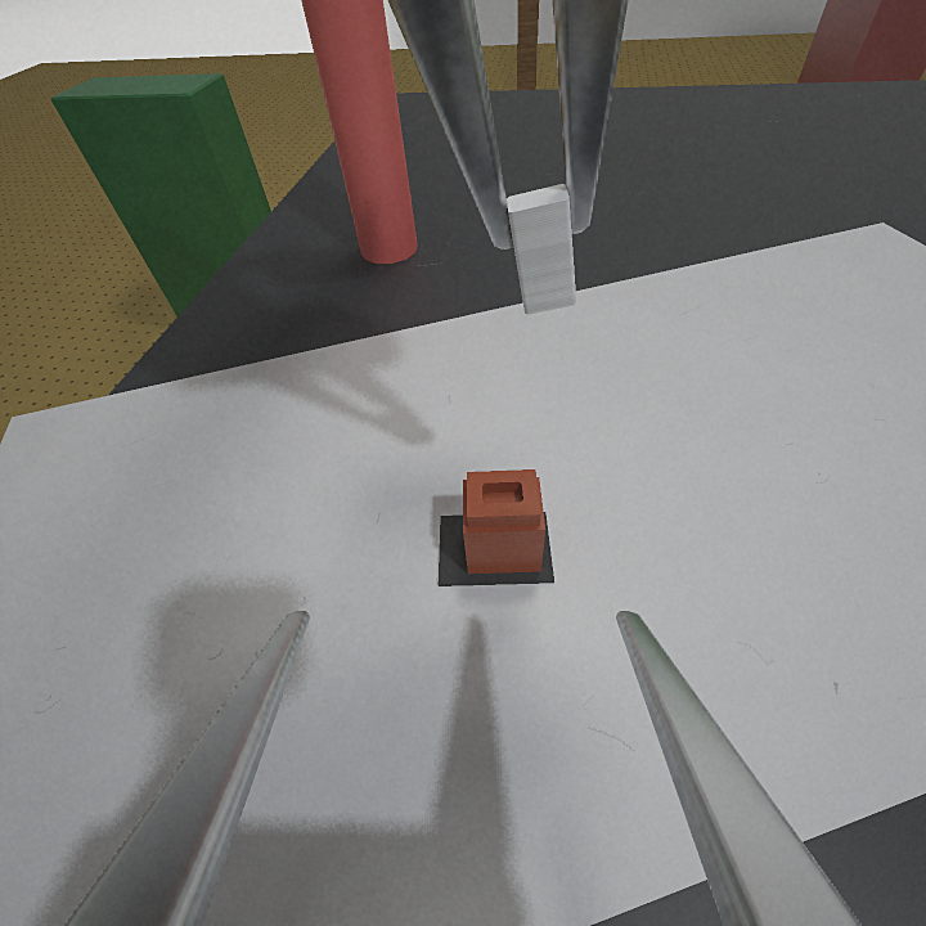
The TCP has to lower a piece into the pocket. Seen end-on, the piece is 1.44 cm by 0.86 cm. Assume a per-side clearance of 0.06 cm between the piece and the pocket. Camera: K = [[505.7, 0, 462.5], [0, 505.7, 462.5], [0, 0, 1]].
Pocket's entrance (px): [502, 492]
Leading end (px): [549, 301]
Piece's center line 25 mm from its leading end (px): [538, 214]
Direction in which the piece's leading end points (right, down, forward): [0.23, 0.62, 0.75]
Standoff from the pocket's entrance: 77.0 mm
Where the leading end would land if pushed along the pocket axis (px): [536, 471]

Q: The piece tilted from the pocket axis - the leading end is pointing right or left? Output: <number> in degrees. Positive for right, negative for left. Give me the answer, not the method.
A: 9

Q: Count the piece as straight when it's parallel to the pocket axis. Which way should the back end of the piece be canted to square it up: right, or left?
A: It should be canted right.

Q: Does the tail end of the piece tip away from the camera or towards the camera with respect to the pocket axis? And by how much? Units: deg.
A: Towards, 1 degree

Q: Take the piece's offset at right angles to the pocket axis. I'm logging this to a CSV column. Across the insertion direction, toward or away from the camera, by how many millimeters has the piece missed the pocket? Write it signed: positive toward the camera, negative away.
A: -11.2

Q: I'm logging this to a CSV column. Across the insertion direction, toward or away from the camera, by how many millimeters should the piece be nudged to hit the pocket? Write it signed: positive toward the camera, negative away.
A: 11.2
